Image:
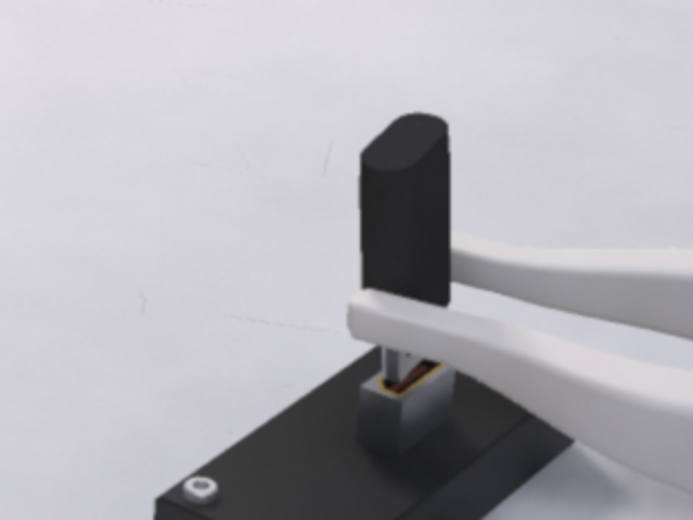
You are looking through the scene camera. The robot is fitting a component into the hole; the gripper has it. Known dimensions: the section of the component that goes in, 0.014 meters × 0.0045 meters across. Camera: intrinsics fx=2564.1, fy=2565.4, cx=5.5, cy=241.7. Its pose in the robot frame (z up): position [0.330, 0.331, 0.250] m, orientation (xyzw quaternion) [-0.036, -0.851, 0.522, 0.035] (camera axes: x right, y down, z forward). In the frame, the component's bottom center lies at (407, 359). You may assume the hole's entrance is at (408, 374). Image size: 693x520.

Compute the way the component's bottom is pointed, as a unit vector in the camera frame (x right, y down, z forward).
[0.10, 0.83, 0.55]
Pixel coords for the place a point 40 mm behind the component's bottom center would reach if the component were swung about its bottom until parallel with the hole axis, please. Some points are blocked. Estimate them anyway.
(429, 150)
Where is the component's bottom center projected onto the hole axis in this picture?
(410, 355)
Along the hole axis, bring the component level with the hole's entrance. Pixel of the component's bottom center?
(405, 379)
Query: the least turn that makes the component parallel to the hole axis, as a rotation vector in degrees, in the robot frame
[6, -7, 0]
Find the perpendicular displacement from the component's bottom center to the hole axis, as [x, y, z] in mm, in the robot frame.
[-0.9, -1.5, 0.0]
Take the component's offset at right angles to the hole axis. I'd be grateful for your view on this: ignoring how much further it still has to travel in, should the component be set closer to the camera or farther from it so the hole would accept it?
farther
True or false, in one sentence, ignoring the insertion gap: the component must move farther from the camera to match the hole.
True, it must move farther from the camera.
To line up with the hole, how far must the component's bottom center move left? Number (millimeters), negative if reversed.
0
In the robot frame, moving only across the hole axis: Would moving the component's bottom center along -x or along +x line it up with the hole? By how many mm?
-x, 1 mm
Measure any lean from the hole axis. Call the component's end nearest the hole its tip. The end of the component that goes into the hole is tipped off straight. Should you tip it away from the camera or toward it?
toward
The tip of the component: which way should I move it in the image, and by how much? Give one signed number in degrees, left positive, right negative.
5°
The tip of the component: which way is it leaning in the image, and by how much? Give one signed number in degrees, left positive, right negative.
-5°
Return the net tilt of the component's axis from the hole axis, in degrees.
9°
